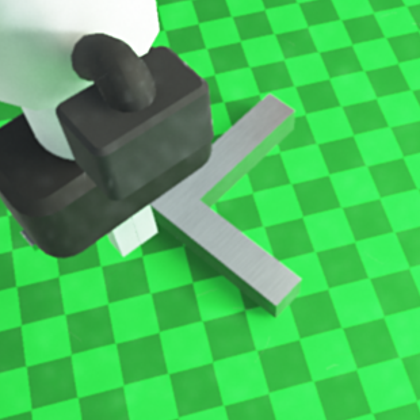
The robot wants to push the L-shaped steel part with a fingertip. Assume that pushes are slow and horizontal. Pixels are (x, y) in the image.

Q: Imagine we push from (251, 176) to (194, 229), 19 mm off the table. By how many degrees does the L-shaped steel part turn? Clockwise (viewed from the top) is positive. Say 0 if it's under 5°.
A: 0
